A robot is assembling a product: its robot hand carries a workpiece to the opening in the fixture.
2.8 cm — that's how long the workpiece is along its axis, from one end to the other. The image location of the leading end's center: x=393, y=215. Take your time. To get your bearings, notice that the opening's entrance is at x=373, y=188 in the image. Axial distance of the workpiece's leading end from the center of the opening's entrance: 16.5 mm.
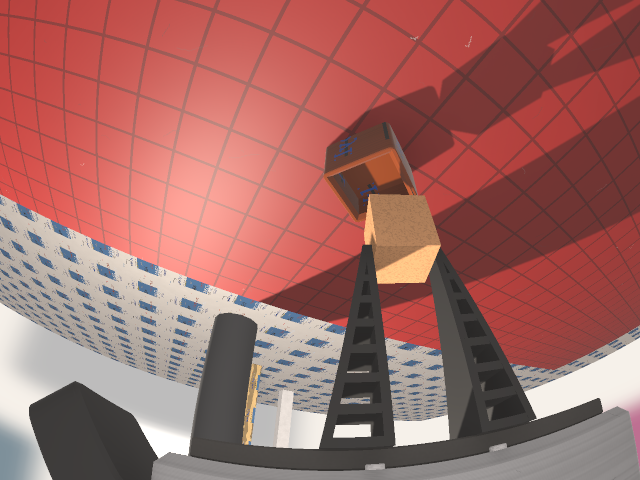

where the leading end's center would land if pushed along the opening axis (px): x=389, y=191
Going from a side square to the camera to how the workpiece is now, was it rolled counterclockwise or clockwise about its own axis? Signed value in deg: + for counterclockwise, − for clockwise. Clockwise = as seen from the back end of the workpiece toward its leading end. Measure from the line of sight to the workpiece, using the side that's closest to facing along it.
-18
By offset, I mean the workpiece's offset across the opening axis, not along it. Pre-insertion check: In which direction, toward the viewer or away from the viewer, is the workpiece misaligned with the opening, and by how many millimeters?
Away from the viewer, 2.6 mm
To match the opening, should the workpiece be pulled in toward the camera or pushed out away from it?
Pulled in
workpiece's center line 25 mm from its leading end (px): x=402, y=260
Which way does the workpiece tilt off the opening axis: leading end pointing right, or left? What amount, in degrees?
left, 3 degrees
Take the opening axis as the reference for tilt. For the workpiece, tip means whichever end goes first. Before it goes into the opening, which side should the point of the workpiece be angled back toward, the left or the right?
It should be angled back toward the right.
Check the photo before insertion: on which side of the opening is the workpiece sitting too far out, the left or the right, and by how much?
The right, 7.7 mm
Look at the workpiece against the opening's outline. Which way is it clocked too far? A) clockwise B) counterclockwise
A
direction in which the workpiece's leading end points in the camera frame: [0.02, -0.74, 0.67]
